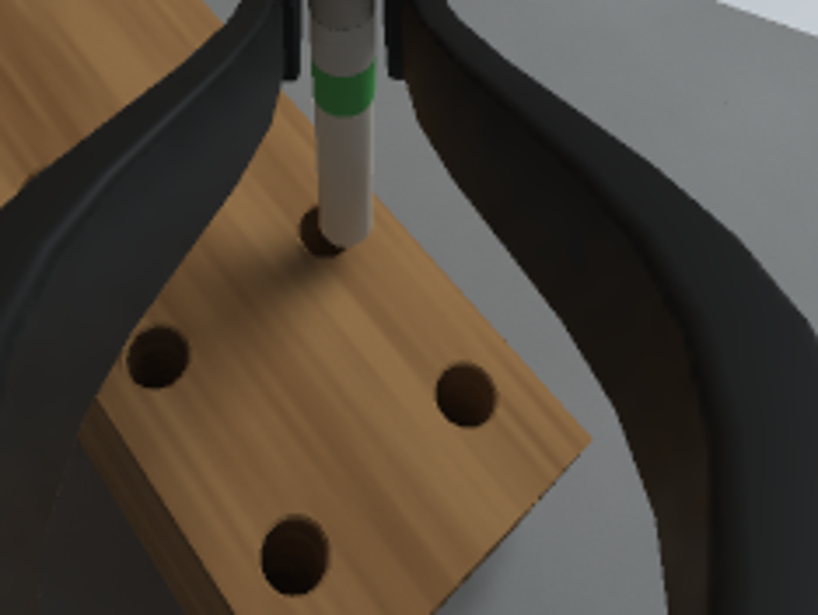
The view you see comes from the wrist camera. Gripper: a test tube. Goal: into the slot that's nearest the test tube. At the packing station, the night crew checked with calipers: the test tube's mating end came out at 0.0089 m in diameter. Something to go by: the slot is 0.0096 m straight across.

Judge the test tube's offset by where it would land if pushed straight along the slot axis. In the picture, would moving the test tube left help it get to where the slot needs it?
Yes

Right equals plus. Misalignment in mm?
3.2 mm

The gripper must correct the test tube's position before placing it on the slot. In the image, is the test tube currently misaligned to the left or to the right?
To the right

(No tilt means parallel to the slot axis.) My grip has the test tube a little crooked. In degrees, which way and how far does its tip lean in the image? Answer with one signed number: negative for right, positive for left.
-7°

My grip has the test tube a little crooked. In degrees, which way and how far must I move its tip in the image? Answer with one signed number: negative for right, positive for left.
7°

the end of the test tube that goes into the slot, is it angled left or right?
right

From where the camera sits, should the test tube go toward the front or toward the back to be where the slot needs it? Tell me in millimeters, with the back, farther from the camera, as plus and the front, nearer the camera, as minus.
+1.6 mm
